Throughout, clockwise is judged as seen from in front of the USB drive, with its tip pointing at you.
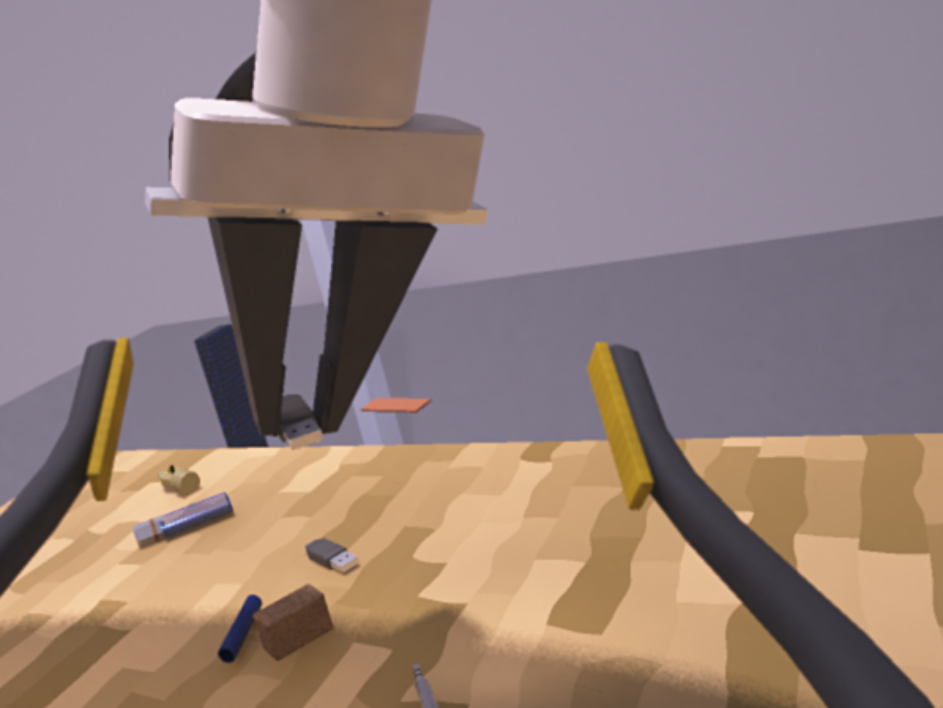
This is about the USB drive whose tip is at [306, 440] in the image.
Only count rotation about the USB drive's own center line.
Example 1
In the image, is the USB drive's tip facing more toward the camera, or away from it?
Toward
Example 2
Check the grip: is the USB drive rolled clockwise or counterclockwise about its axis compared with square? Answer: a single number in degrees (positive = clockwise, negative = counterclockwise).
-19
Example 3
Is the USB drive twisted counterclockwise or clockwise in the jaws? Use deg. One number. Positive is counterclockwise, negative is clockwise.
19
